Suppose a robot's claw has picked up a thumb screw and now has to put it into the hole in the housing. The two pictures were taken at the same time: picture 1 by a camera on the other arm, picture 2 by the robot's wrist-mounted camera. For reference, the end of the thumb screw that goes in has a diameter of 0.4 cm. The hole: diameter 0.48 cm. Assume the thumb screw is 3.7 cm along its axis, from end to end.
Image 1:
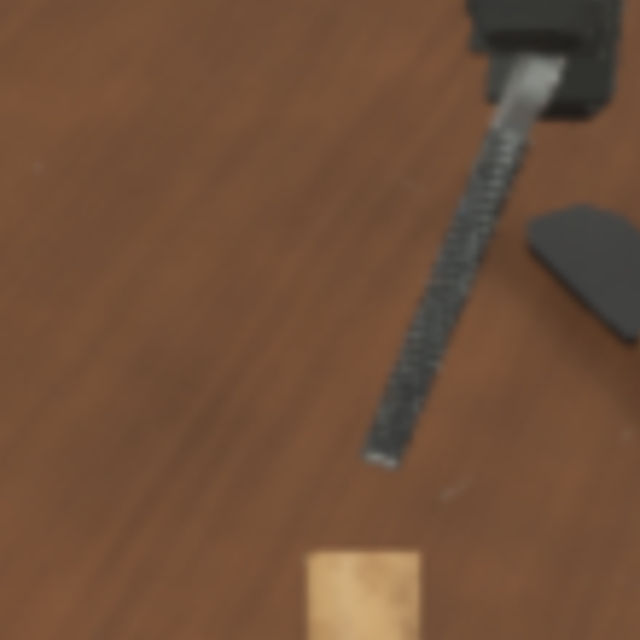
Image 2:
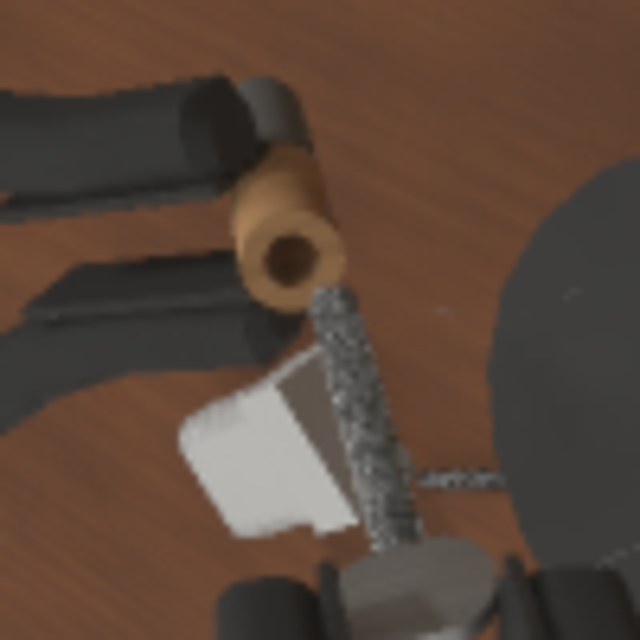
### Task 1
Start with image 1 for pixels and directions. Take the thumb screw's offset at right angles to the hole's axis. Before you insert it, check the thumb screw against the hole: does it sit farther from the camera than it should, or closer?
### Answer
Farther

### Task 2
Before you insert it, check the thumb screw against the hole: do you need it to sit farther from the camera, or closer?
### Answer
Closer

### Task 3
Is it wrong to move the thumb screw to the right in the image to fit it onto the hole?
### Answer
Yes

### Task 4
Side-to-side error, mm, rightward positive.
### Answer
1.4 mm

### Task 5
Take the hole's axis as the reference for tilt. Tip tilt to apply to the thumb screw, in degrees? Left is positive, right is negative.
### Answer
-23°

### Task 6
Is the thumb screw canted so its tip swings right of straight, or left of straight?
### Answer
Left

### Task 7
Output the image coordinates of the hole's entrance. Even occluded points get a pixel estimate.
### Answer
(362, 554)

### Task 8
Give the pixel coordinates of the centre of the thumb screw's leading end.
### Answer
(378, 463)

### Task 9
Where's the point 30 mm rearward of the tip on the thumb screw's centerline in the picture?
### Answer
(517, 116)

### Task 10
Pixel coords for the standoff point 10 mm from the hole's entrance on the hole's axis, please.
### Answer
(360, 428)

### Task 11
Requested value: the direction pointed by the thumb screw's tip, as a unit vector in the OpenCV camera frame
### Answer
[-0.37, 0.93, 0.02]

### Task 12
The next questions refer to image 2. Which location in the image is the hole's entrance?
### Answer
(291, 260)

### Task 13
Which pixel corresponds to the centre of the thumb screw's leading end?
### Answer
(332, 300)

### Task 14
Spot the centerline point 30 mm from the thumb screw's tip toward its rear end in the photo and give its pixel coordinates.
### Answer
(407, 574)

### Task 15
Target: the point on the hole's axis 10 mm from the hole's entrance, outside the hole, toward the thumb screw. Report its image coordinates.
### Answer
(300, 300)

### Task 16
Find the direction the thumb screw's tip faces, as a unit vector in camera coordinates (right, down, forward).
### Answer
[-0.12, -0.75, 0.65]

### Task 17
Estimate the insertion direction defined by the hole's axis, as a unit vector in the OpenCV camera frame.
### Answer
[0.00, -0.45, 0.89]

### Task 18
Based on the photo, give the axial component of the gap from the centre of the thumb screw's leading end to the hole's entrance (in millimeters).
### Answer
7.4 mm

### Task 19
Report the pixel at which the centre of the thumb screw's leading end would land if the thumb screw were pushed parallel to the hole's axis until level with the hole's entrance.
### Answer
(324, 270)

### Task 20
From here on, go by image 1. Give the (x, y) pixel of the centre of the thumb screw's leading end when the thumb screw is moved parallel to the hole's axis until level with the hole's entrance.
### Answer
(379, 555)

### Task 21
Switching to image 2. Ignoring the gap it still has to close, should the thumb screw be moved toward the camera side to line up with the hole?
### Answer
Yes

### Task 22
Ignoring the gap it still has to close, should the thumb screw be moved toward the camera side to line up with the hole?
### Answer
Yes
